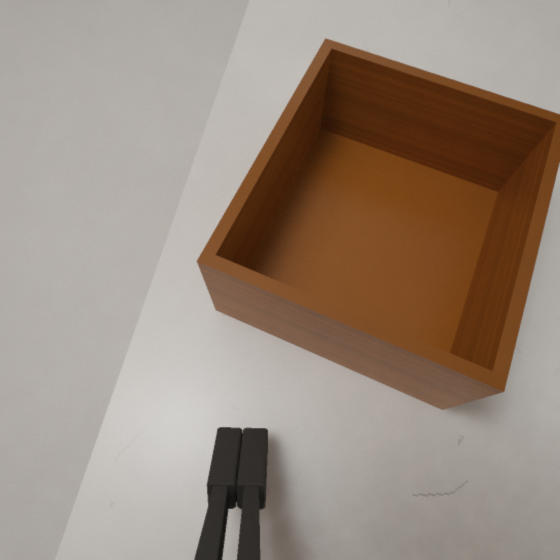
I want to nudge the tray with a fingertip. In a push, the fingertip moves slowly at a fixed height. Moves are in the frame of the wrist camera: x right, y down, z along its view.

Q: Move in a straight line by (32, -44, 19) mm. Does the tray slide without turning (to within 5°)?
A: Yes
